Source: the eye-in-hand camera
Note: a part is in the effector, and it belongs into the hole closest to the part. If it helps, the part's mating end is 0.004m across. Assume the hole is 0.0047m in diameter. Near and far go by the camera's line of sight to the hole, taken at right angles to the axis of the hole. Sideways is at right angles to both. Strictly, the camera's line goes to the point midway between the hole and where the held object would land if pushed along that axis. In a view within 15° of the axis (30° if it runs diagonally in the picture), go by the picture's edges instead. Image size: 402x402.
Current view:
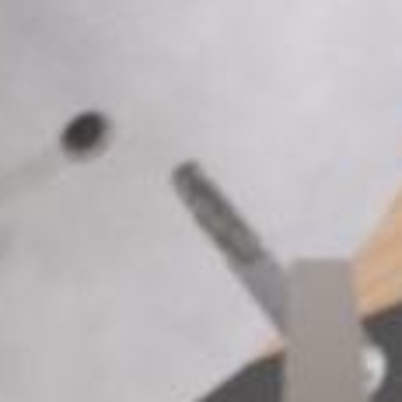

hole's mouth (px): [87, 136]
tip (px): [187, 175]
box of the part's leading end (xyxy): [169, 158, 205, 191]
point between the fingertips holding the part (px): [318, 319]
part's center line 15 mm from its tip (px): [256, 267]
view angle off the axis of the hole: 39°
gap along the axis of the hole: 12.8 mm
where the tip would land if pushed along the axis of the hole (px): [135, 112]
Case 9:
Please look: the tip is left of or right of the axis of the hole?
right
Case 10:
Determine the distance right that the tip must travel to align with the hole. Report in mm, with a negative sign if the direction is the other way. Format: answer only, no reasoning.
-5.7
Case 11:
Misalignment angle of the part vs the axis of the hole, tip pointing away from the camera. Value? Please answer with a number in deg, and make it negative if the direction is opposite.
0
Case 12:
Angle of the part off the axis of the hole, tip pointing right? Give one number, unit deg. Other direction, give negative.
2
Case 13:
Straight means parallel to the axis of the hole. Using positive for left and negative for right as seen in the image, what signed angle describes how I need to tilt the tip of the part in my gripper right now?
2°
